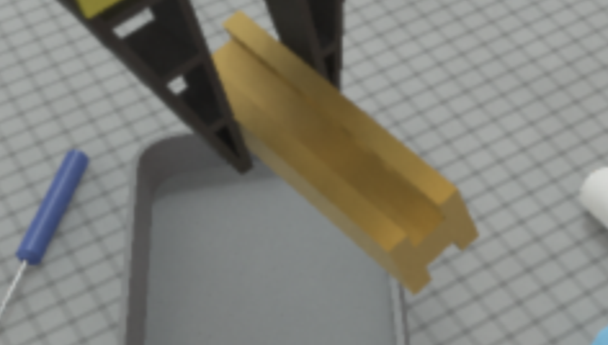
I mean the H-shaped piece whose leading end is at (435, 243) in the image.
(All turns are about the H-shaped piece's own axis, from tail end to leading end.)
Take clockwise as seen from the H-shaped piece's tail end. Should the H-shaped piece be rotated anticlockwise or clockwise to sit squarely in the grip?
Anticlockwise

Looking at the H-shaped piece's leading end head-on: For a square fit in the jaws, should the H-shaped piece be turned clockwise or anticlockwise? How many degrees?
9 degrees clockwise
